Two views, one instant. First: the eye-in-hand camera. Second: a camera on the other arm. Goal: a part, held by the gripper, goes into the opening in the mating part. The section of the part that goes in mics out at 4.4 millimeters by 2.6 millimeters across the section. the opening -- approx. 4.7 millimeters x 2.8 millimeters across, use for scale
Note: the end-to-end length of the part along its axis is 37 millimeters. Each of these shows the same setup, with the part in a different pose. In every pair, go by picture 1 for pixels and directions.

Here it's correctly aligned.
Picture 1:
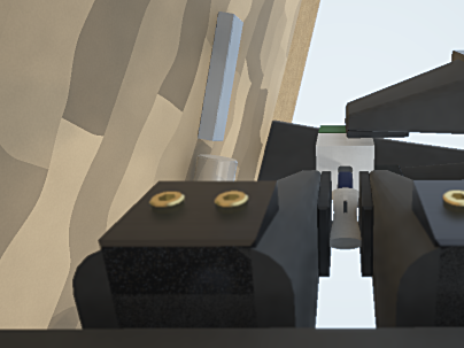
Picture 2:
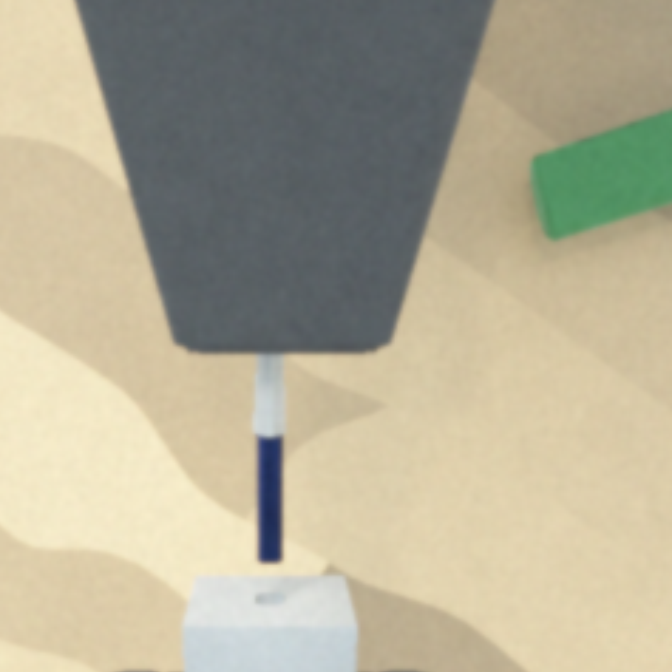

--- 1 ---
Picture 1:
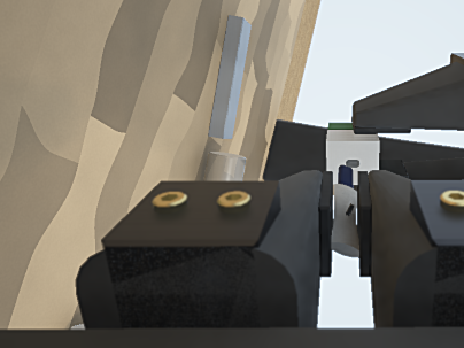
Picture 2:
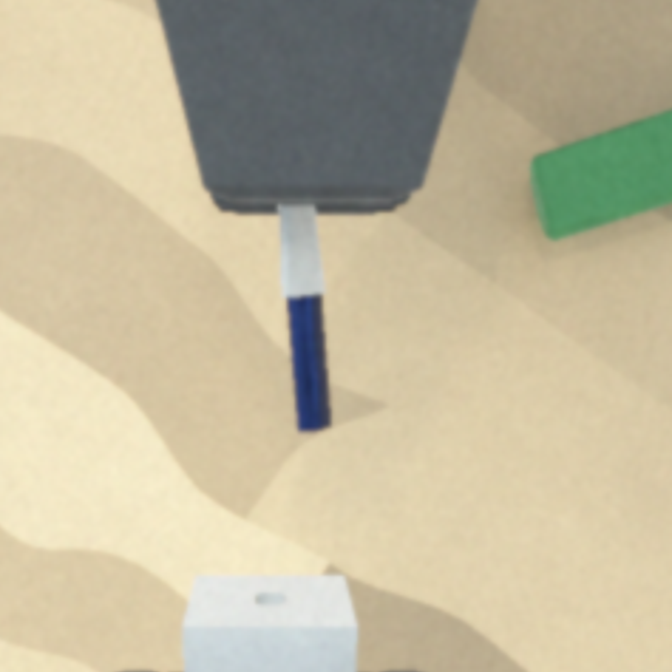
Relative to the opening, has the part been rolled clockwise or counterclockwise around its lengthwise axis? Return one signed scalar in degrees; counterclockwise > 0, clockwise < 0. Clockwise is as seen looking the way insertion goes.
-24.2
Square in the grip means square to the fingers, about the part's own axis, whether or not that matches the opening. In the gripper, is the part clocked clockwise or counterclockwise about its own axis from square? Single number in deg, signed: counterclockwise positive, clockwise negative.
-24.2

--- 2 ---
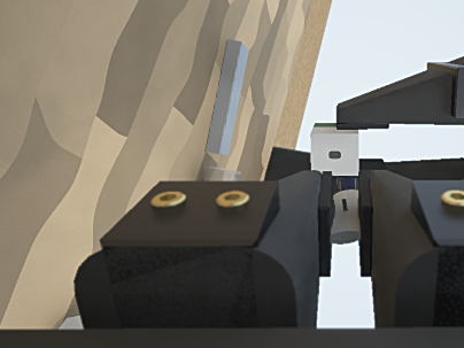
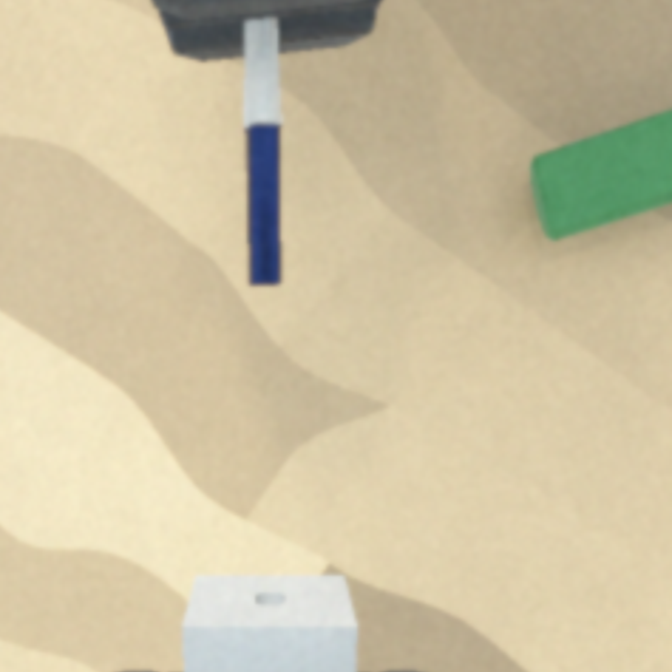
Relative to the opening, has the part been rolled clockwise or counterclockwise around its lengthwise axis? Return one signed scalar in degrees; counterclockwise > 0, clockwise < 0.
8.6
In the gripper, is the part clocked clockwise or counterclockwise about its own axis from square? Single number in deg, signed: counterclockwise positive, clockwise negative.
8.6

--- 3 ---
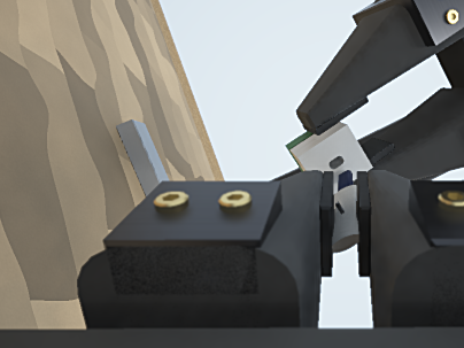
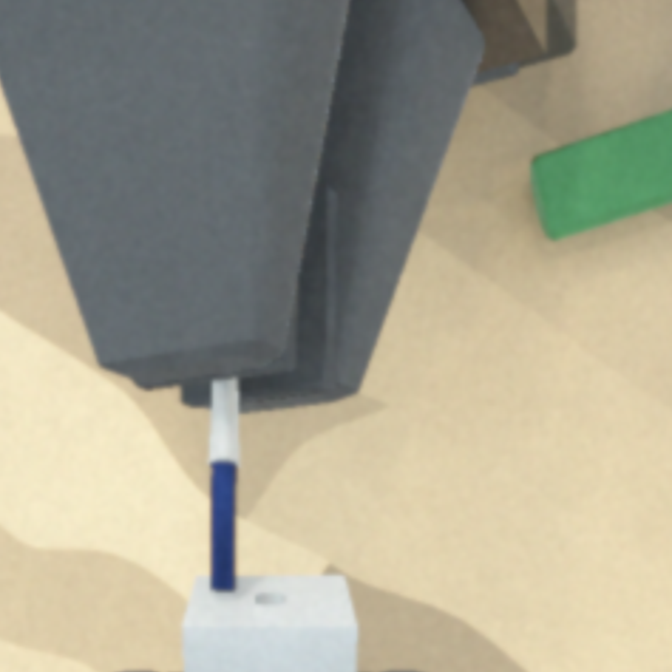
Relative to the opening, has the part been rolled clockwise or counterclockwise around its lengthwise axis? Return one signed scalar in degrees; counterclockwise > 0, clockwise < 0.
0.8
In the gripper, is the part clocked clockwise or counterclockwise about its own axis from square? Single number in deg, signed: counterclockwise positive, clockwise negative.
30.4
